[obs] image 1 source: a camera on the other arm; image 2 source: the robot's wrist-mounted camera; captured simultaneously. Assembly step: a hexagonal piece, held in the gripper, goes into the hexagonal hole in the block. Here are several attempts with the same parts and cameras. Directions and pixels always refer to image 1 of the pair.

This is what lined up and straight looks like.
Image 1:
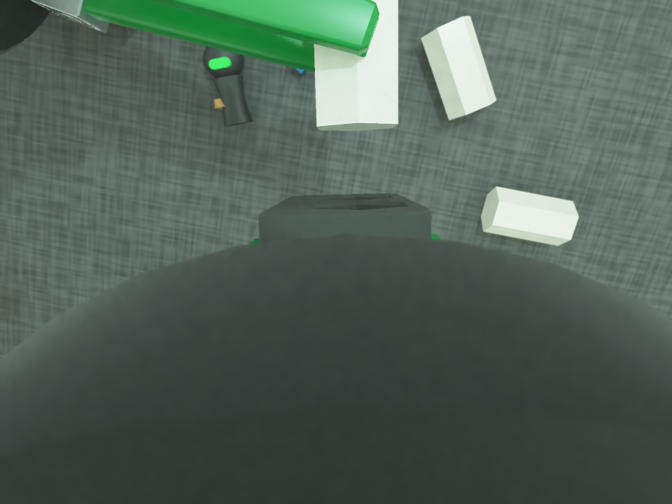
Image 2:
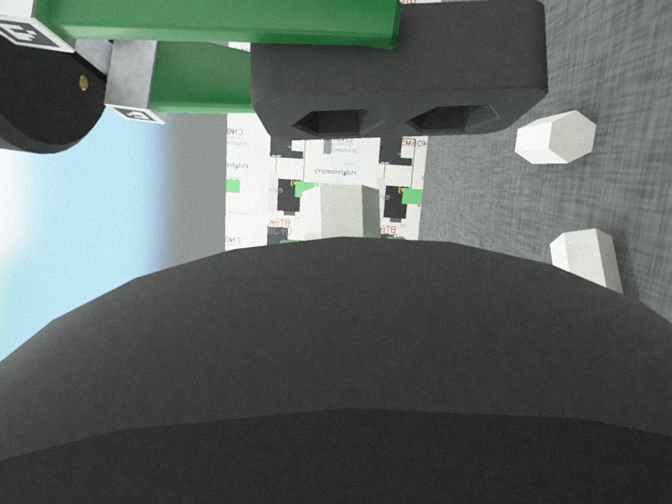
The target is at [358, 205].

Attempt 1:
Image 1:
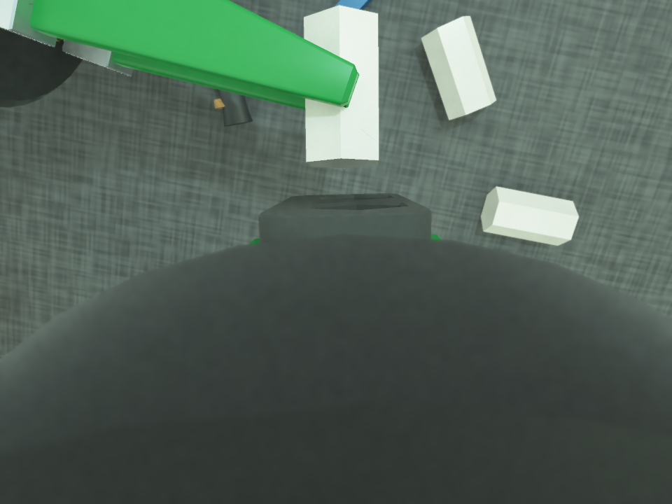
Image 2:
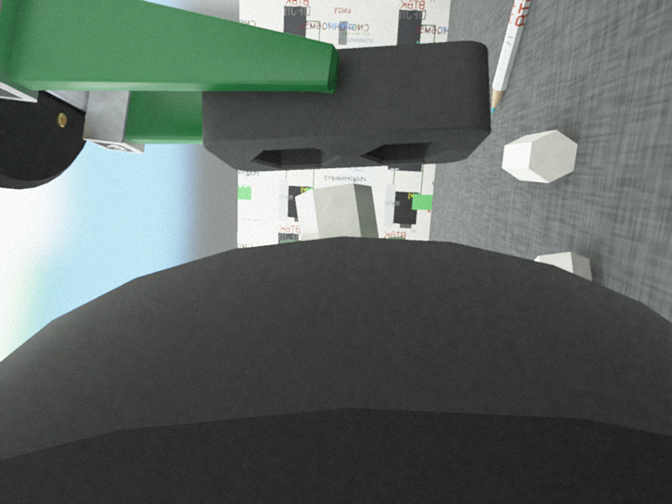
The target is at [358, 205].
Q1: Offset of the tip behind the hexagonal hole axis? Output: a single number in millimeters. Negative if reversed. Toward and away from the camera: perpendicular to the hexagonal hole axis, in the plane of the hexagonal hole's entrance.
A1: 12.6

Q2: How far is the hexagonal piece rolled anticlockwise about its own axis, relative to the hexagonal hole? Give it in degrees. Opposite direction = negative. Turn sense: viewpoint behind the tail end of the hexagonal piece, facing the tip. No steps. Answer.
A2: -3

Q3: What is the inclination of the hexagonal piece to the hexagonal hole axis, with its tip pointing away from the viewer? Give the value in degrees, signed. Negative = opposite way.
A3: -6

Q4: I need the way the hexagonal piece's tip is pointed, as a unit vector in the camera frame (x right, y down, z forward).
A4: [0.01, 1.00, 0.07]

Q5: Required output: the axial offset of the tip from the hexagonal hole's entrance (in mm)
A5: 12.1

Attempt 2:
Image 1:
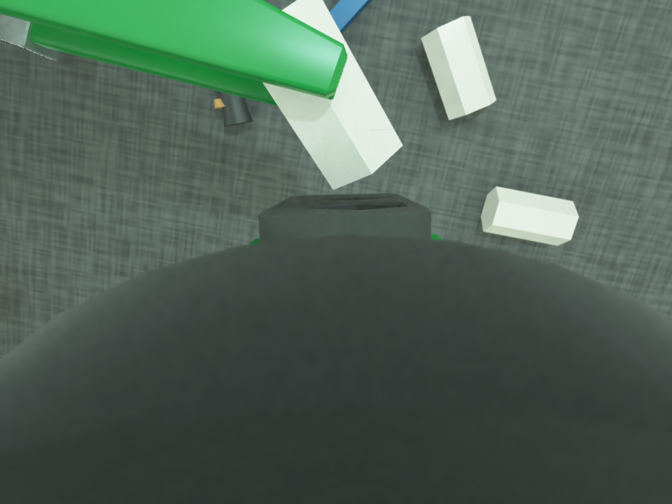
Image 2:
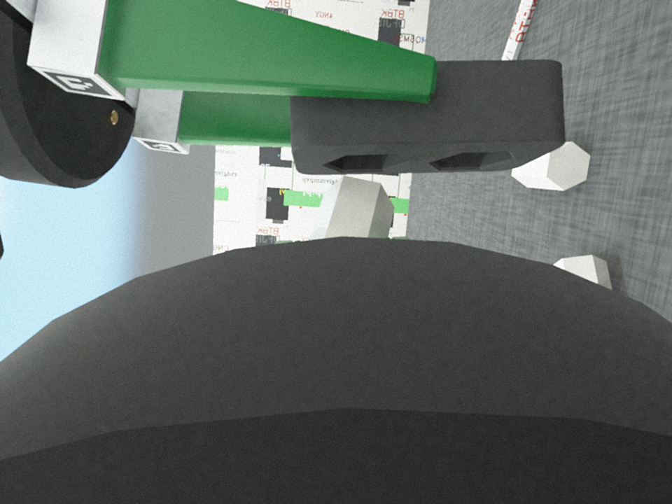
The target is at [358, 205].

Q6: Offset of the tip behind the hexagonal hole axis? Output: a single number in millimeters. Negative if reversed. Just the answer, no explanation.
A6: -2.7

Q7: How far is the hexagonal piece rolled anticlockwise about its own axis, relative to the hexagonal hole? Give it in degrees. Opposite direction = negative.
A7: 3

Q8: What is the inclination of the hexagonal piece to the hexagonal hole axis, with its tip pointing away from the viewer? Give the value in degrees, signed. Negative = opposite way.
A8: 20

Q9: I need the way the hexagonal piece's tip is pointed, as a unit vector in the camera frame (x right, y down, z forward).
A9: [0.53, 0.75, 0.41]

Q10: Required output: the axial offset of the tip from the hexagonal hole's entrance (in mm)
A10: 12.1

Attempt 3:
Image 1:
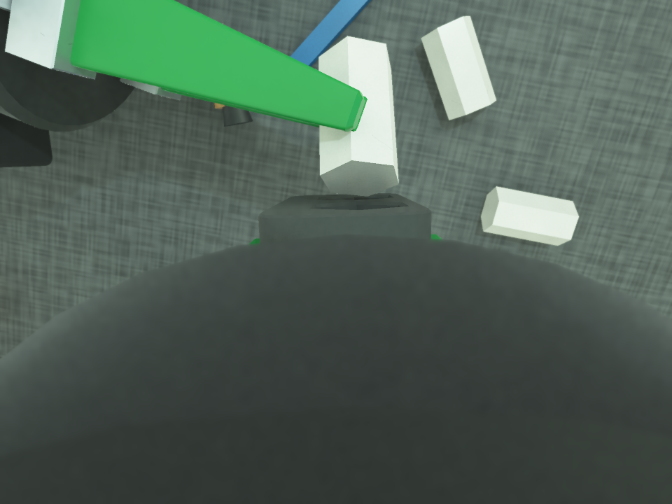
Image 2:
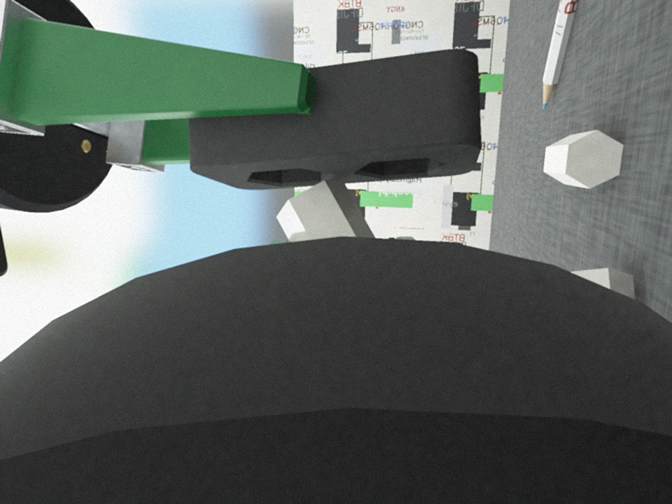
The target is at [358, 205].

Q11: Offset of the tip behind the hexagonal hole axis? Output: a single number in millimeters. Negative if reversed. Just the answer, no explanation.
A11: 6.5

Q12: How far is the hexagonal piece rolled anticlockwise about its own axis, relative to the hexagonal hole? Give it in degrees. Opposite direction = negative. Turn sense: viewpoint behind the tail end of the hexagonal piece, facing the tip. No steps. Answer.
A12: -12

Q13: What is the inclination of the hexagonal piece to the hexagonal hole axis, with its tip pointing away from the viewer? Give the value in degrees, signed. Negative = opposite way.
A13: -28

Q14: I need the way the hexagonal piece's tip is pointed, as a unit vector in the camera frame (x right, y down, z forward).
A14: [0.02, 0.95, -0.30]

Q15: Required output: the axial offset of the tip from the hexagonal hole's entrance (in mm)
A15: 7.1

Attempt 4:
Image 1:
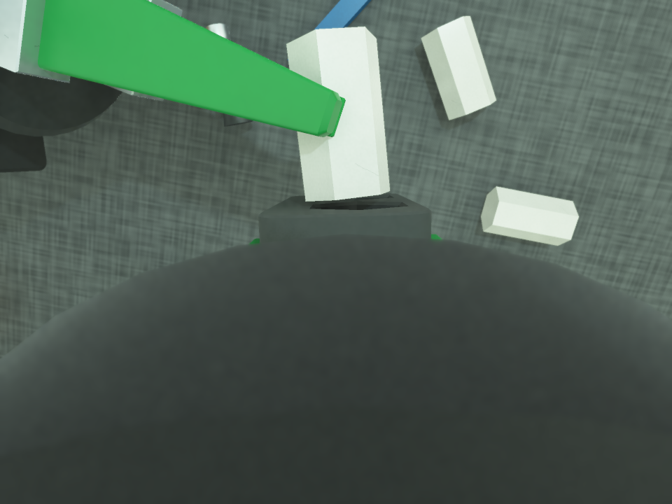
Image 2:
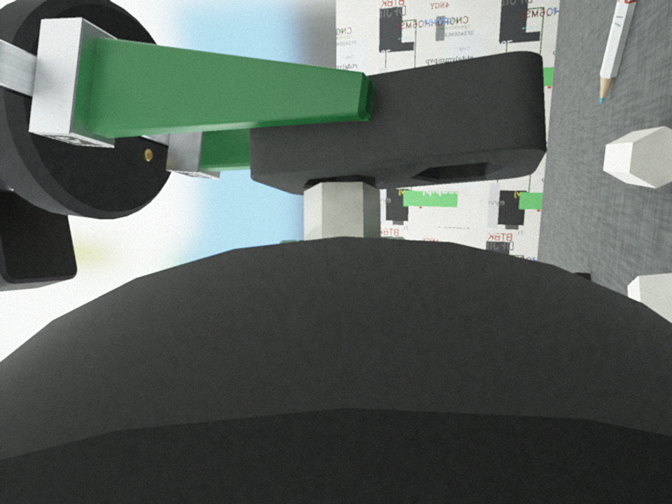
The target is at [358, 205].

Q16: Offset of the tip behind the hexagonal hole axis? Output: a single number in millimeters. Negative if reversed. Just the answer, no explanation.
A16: -0.4

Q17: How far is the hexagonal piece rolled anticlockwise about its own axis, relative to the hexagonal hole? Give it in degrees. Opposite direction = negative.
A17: -17

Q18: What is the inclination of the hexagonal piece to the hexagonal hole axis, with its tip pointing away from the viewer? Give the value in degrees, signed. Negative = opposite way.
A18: 0

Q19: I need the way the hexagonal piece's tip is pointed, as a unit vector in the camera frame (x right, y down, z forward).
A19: [0.11, 0.98, 0.17]

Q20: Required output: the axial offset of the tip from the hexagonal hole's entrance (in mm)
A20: 2.7
